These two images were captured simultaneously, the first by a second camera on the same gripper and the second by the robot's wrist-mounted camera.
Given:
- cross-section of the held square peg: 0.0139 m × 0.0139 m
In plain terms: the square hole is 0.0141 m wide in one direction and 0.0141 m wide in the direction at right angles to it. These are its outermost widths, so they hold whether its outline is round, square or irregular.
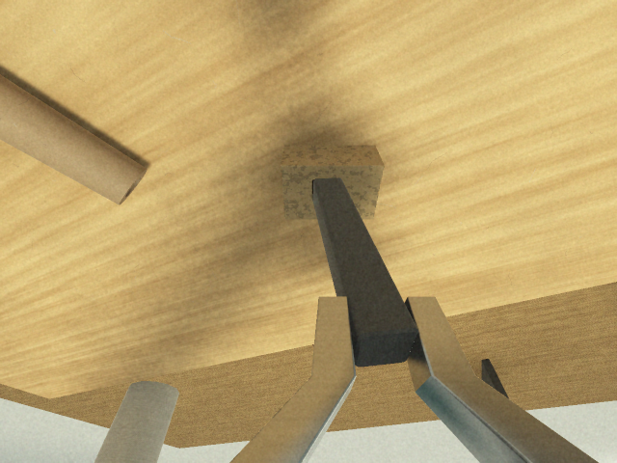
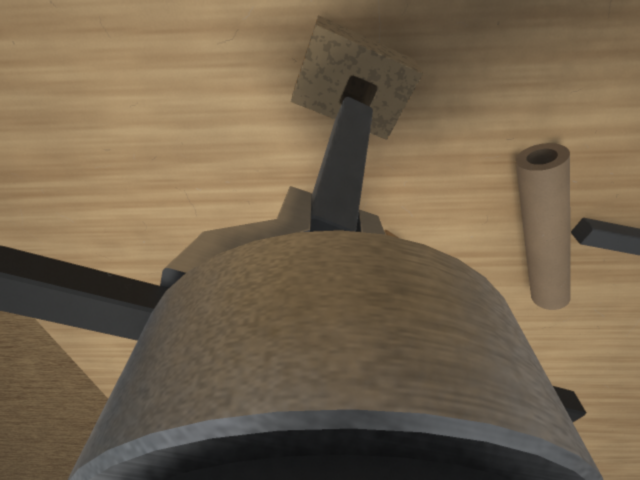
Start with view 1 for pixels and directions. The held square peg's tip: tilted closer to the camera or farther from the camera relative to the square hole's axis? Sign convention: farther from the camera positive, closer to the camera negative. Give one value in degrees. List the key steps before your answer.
If it were straight, the held square peg would be seen about 33° from end-on
It's seen about 28° from end-on
Its back end leans 33 - 28 = 5° closer to the camera, so its tip points farther from the camera
So: 5

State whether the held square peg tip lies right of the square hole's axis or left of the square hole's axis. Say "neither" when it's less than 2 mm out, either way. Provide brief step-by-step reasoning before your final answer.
Tip at (327, 191), square hole at (325, 191)
Gap along the axis ≈ 9.5 mm
Pushed straight in, it lands at (326, 181)
Its miss has a component of 1.6 px right
Scale that way ≈ 1.94 px/mm
Offset = 1.6 / 1.94 = 0.8 mm
So: neither

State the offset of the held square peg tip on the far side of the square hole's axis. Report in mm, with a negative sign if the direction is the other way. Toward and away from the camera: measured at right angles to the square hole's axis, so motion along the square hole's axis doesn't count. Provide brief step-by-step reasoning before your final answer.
View 1: tip at (327, 191), square hole at (325, 191)
View 2: tip at (353, 115), square hole at (358, 95)
Let g be the gap along the axis, d the offset away from view 1's camera, and s the offset to the right in view 1
s ≈ 0.8 mm
In view 1 it looks 0.0 mm out along the axis: 0.54 g + 0.84 d = 0.0
In view 2 it looks 7.9 mm out along the axis: 0.33 g - 0.85 d - 0.42 s = 7.9
Solving: g = 9.4 mm, d = -6.0 mm
So: -6.0

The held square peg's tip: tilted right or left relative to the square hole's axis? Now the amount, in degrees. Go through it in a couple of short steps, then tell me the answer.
Tip at (327, 191)
50 mm back along its center line: (352, 259)
If it were straight, that would be at (335, 271)
The difference has a component of 17.8 px right
At about 3.02 px/mm, that's 17.8 / 3.02 = 5.9 mm
Its back end leans asin(5.9 / 50) = 7° that way, so its tip points left
So: 7 degrees left
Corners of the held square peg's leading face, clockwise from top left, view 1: (314, 179), (341, 178), (339, 201), (314, 203)
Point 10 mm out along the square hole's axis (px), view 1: (326, 202)
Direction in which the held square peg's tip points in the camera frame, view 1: [-0.11, -0.57, 0.81]
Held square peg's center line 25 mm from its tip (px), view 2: (347, 142)
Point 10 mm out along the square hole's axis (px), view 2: (359, 103)
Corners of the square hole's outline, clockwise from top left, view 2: (350, 74), (379, 86), (365, 115), (338, 104)
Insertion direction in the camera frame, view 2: [0.02, -0.64, 0.77]
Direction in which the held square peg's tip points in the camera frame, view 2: [0.16, -0.68, 0.72]
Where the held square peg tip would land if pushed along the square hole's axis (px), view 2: (352, 107)

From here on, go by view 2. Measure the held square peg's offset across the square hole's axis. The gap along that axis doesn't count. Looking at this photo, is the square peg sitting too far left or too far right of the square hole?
It's sitting too far left.

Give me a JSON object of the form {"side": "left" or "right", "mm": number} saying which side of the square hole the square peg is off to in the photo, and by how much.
{"side": "left", "mm": 3.3}

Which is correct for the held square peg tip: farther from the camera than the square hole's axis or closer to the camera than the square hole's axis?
Farther
